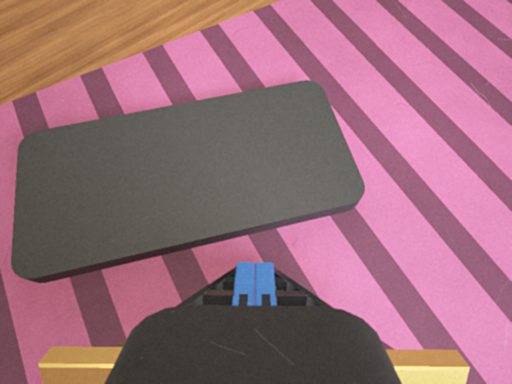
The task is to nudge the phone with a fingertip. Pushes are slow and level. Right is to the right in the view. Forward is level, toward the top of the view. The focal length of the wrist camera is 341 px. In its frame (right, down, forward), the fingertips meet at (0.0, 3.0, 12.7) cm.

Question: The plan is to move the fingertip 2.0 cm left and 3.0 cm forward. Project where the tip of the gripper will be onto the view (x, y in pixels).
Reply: (207, 199)

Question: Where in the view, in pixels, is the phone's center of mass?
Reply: (188, 170)

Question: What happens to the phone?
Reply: It slides along with almost no turn.

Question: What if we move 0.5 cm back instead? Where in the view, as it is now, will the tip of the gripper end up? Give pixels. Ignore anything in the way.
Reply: (254, 288)
